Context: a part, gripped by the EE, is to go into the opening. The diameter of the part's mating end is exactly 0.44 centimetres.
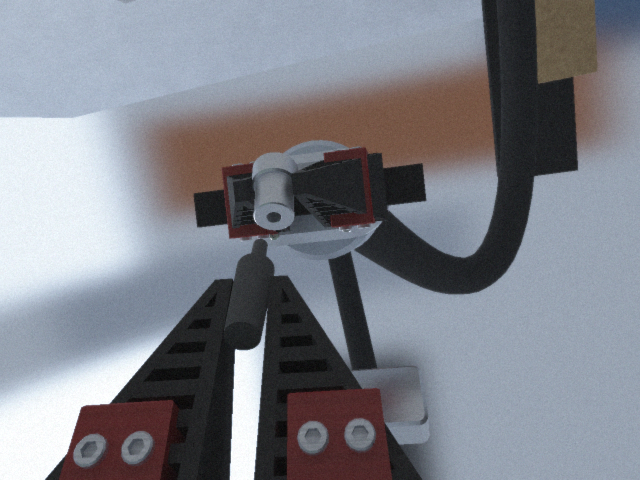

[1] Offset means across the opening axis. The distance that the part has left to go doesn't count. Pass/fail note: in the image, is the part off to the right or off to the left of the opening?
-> Off to the left
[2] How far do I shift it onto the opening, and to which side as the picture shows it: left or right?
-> 3.8 mm to the right
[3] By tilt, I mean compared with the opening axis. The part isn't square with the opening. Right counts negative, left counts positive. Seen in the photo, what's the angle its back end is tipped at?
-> 4°
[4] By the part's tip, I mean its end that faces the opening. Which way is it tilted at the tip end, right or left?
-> right
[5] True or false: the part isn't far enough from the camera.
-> True
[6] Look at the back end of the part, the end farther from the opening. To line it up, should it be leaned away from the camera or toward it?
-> Away
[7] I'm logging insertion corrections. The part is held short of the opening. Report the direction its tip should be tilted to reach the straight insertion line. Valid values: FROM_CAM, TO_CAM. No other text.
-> TO_CAM
